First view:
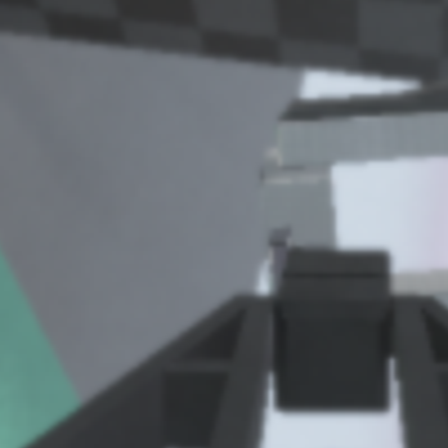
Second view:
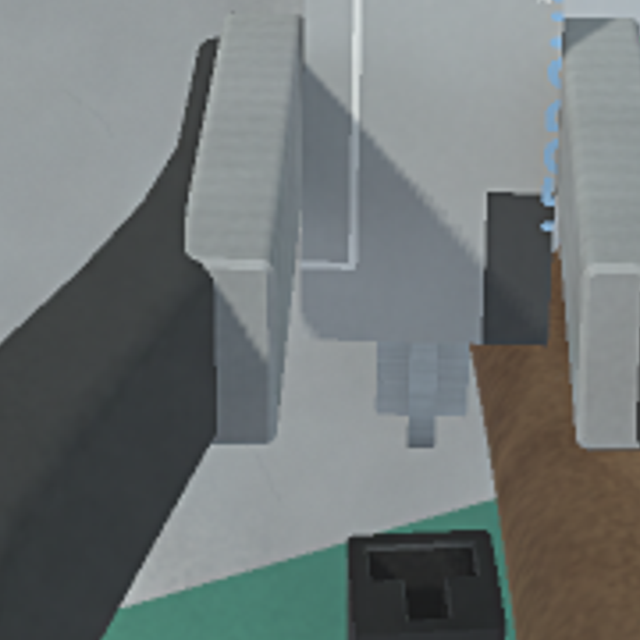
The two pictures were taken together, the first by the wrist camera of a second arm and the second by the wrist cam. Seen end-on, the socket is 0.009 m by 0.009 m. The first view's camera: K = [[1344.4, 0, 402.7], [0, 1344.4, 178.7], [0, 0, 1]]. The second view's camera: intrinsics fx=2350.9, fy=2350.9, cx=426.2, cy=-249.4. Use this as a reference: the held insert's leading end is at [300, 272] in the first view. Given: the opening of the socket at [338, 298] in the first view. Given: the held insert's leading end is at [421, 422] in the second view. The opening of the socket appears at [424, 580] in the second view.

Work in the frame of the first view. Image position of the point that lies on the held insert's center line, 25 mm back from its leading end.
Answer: [302, 231]

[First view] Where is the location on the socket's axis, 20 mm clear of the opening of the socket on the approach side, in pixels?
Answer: [342, 257]

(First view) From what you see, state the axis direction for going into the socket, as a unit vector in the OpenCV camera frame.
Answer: [0.02, 0.19, -0.98]

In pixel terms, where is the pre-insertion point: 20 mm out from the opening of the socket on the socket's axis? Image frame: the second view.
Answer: [426, 380]

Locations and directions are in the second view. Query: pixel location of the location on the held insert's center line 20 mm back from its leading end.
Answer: [427, 212]

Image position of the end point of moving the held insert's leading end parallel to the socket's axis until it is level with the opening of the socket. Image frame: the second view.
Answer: [420, 539]

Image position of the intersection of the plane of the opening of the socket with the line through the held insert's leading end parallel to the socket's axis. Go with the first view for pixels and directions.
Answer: [295, 298]

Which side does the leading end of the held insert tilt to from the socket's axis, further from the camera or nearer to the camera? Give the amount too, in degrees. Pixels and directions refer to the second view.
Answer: nearer, 3°

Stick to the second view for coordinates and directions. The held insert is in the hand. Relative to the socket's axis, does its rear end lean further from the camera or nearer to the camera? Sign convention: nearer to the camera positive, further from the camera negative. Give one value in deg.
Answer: -3

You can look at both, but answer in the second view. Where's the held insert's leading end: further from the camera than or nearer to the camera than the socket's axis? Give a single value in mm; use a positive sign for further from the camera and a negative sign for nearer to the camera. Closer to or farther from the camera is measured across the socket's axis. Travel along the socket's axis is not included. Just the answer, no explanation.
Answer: 5.3

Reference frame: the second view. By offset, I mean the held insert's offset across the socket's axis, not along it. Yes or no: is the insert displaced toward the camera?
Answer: No

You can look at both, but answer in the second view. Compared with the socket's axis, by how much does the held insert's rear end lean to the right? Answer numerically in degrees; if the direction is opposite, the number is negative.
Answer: 1

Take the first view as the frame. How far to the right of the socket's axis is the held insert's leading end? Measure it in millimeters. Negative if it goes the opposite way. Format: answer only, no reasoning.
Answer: -5.2
